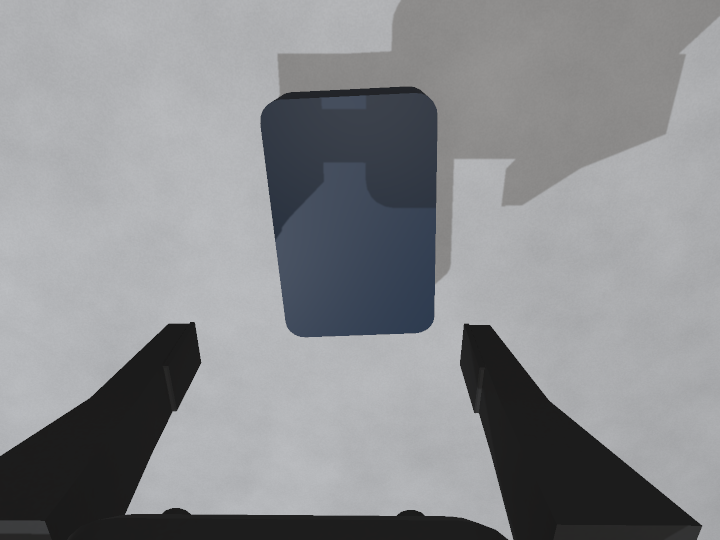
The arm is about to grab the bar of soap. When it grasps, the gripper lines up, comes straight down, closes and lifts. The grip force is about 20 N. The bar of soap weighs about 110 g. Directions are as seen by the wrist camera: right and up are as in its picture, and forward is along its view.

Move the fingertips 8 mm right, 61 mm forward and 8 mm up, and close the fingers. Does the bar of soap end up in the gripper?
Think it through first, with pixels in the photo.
Open fingertips: (264, 301) and (450, 302)
Their height above the table: 9 mm
Way in: clear.
The fingers overlap it by 18 mm from their tips.
Width at the pads: 57 mm
Once gripped, the pads press on it head-on.
Weight: about 110 g
Center of mass: (355, 216), 41 mm horizontally from the middle of where it's gripped
The pads can hold that.
Answer: Yes.

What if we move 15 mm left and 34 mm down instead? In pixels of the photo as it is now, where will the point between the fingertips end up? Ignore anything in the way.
(278, 455)

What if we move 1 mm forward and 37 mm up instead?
(329, 221)

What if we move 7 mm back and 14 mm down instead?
(328, 395)

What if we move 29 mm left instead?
(233, 343)

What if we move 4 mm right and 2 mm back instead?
(343, 344)

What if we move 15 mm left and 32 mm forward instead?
(292, 330)

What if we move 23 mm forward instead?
(333, 333)
